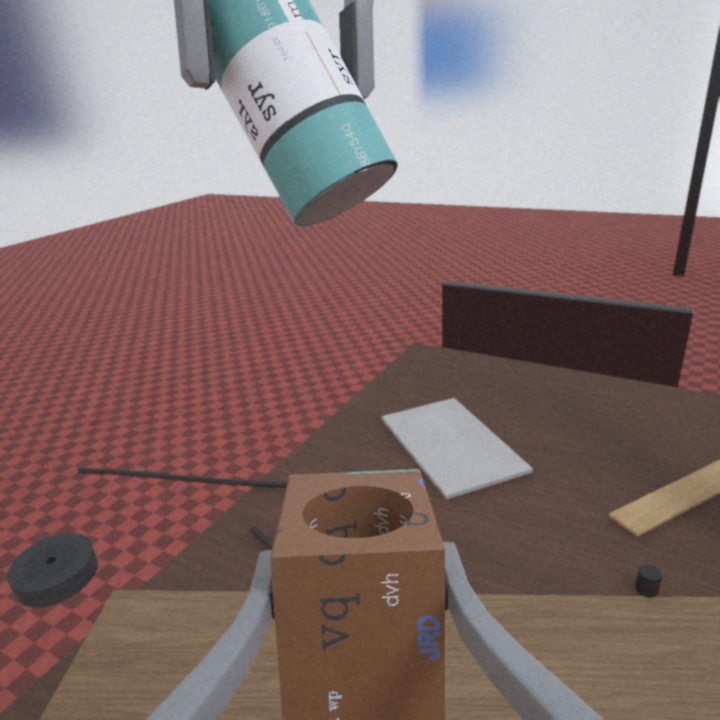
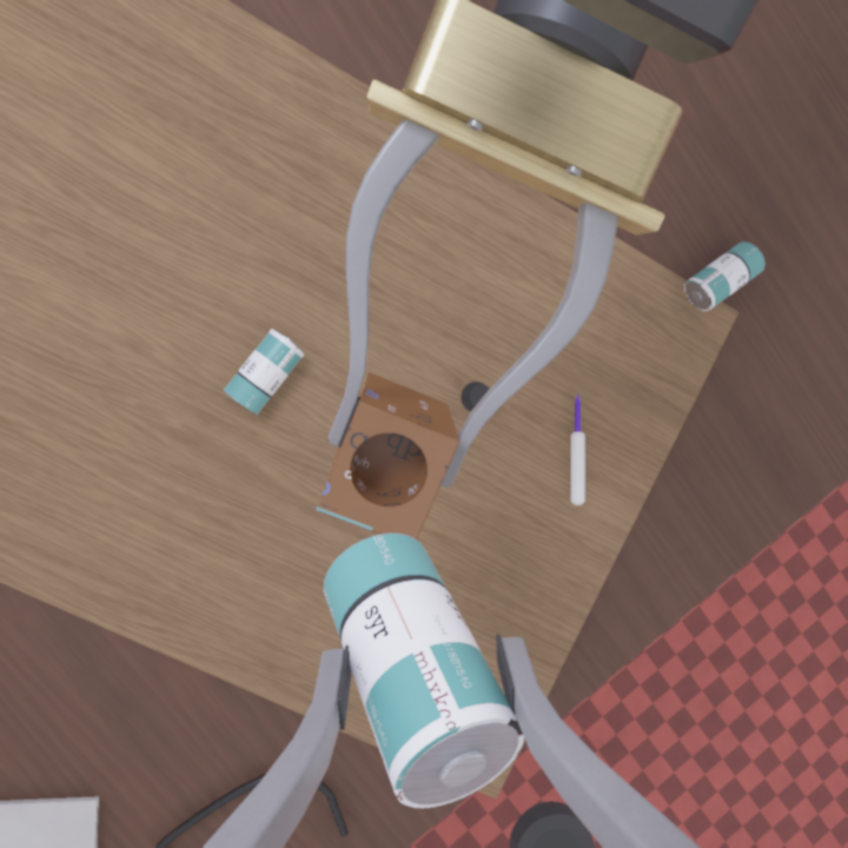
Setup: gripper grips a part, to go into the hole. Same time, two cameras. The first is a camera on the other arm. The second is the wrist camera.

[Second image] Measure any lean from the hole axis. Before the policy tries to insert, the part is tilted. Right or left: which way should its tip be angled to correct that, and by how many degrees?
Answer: Right, 21 degrees
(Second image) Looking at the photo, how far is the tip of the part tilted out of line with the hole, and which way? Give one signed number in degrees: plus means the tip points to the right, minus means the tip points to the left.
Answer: -21°
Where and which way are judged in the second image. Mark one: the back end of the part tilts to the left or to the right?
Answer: right
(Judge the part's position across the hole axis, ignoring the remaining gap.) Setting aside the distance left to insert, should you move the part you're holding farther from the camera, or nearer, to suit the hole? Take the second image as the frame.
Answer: Nearer
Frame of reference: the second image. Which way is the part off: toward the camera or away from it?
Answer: Away from the camera, 3.9 mm.
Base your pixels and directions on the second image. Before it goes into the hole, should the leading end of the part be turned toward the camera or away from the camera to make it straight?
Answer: away
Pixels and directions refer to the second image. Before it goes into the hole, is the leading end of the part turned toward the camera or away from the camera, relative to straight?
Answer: toward
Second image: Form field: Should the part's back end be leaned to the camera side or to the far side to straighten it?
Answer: The back end should be leaned 20° to the camera side.
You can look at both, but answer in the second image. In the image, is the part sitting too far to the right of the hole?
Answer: No
